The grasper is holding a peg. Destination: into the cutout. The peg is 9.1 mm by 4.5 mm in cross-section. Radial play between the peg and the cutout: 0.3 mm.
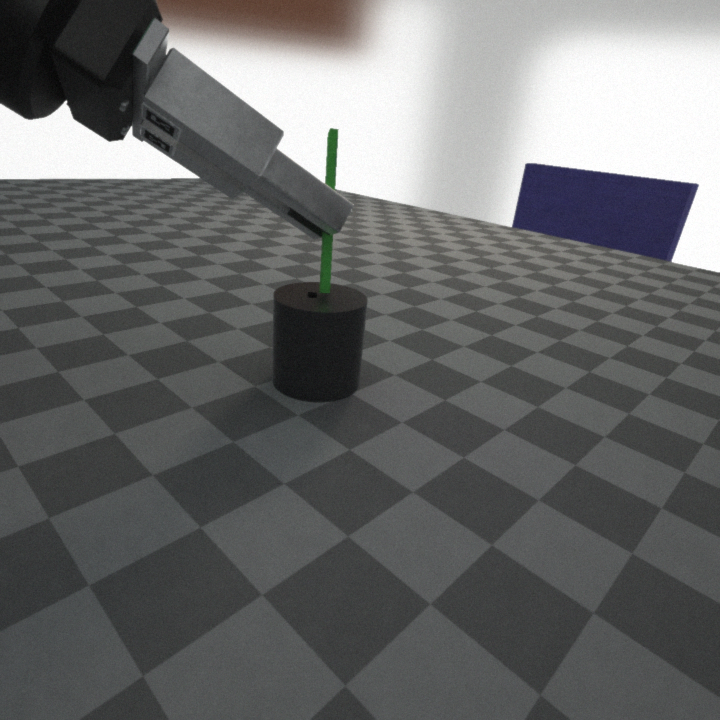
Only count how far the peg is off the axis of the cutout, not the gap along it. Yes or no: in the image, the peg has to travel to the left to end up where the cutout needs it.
Yes
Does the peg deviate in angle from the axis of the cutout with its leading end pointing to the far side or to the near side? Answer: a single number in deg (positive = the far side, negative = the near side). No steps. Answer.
-19
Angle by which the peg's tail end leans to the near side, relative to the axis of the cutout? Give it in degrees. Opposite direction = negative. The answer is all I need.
-19
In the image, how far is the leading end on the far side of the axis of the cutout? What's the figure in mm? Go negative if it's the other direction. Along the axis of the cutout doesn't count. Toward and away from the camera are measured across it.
-1
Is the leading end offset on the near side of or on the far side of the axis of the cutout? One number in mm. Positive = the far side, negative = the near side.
-1
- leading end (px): (324, 293)
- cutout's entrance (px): (312, 295)
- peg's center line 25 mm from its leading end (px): (327, 244)
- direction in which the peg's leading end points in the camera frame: [-0.06, 0.99, 0.11]
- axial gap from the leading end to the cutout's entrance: 2 mm
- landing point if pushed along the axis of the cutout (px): (324, 296)
